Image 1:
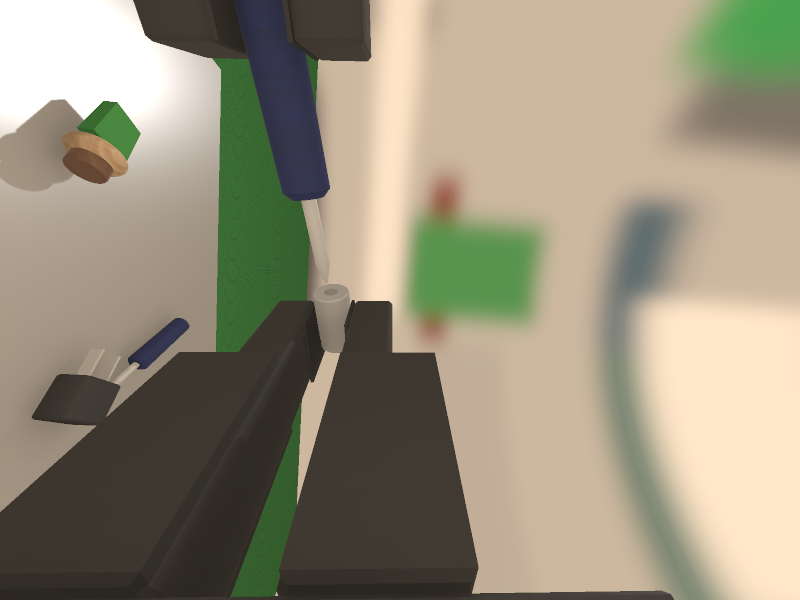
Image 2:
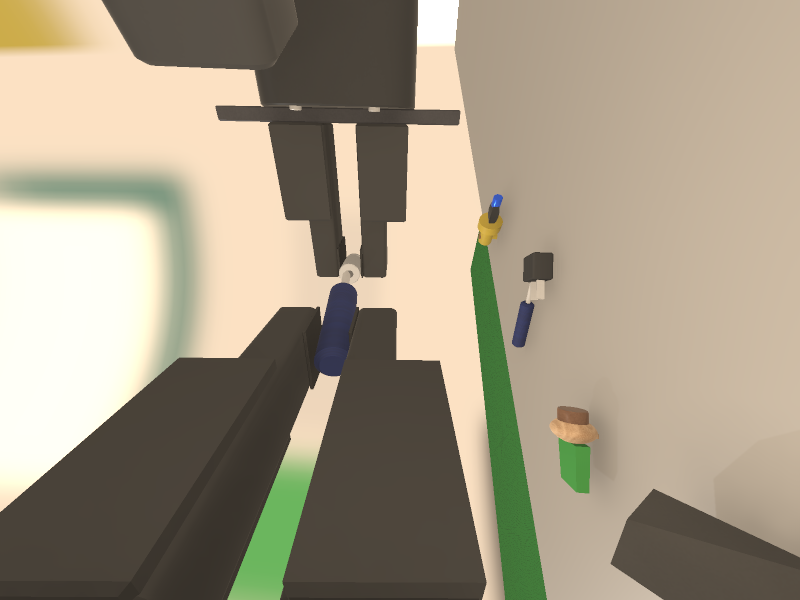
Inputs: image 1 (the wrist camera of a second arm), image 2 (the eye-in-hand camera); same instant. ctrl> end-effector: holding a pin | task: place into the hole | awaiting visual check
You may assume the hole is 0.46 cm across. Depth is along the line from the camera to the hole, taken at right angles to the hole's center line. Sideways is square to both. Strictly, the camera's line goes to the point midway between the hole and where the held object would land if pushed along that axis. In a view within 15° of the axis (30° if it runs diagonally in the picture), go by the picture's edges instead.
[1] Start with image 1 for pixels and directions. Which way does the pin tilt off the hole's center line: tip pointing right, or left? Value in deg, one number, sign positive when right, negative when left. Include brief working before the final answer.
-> Tip at (326, 282)
50 mm back along its center line: (285, 93)
If it were straight, that would be at (300, 90)
The difference has a component of 15.8 px left
At about 4.48 px/mm, that's 15.8 / 4.48 = 3.5 mm
Its rear end leans asin(3.5 / 50) = 4° that way, so its tip points right
So: 4

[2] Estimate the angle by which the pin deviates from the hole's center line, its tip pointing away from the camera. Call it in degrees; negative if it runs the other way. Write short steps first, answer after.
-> If it were straight, the pin would be seen about 62° from end-on
It's seen about 68° from end-on
Its rear end leans 68 - 62 = 6° away from the camera, so its tip points toward the camera
So: -6

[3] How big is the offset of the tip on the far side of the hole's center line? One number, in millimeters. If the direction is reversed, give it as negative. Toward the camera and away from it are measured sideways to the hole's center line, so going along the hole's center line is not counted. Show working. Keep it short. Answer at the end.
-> Image 1: tip at (326, 282), hole at (331, 291)
Image 2: tip at (347, 270), hole at (349, 274)
Let g be the gap along the axis, d the offset away from image 1's camera, and s the offset to the right in image 1
s ≈ -0.9 mm
In image 1 it looks 3.0 mm out along the axis: 0.86 g + 0.5 d = 3.0
In image 2 it looks -1.9 mm across the axis (right is positive): 0.65 d - 0.76 s = -1.9
Solving: g = 5.8 mm, d = -4.0 mm
So: -4.0

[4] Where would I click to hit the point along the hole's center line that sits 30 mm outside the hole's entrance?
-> (319, 202)

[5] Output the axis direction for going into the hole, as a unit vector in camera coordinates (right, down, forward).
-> [-0.01, 0.84, 0.54]

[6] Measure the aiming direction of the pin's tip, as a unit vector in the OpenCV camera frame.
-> [0.08, 0.88, 0.46]

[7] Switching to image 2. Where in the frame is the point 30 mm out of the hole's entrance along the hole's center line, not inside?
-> (339, 294)

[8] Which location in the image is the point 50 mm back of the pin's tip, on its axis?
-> (339, 320)

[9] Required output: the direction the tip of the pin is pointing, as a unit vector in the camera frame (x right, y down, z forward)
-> [-0.10, -0.49, 0.86]

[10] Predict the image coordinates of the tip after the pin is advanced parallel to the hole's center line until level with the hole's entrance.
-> (348, 267)

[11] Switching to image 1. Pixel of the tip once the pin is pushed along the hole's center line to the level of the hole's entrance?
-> (329, 298)

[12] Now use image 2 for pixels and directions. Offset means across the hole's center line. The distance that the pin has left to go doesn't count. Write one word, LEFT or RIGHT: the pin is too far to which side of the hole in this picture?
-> LEFT
